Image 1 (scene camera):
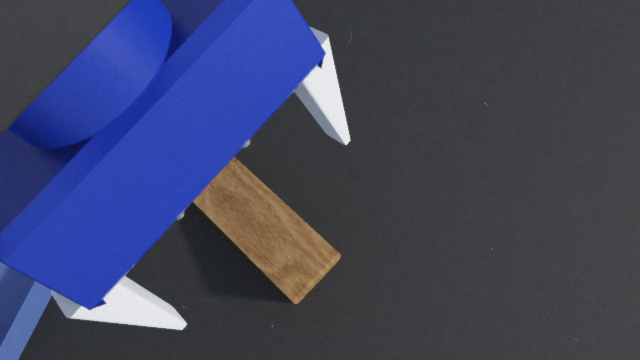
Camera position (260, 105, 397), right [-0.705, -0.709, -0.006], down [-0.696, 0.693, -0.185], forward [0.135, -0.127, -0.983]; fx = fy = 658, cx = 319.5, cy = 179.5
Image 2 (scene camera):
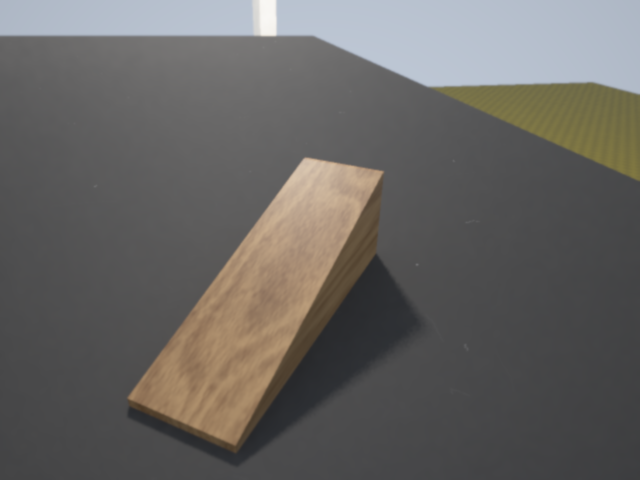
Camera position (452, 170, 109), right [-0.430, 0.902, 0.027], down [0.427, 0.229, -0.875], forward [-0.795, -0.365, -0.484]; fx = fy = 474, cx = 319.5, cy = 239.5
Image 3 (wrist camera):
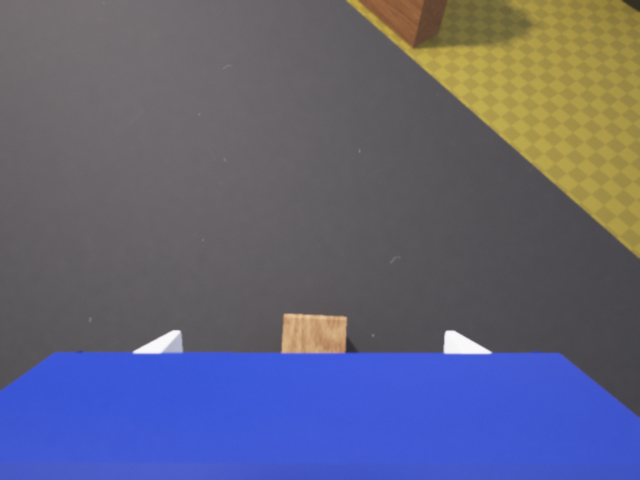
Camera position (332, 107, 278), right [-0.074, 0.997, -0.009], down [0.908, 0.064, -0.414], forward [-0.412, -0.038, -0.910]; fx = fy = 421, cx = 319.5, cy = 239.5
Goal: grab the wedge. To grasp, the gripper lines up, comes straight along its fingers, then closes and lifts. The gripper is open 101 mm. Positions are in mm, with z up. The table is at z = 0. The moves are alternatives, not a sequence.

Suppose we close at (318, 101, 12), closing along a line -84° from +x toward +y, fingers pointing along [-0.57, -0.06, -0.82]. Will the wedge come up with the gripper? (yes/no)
yes

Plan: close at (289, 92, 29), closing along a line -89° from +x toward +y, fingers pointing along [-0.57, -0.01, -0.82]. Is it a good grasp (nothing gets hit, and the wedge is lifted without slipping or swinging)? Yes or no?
Yes

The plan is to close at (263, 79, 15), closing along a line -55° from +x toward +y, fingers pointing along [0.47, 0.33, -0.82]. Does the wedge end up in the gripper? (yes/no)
no

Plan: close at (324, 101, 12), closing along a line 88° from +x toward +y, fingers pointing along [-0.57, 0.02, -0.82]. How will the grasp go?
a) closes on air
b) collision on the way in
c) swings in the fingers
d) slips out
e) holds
e

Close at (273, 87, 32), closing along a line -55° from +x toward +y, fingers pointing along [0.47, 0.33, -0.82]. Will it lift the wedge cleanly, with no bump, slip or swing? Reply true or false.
false

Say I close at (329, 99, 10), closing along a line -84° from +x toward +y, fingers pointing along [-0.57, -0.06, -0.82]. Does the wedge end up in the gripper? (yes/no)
yes

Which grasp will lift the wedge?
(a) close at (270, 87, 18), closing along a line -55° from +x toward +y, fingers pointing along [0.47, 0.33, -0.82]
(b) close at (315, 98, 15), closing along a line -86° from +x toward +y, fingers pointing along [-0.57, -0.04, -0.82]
(b)

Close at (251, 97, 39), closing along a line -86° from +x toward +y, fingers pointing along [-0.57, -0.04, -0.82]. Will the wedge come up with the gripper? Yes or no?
No

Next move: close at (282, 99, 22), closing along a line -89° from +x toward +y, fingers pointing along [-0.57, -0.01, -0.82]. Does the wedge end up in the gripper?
Yes
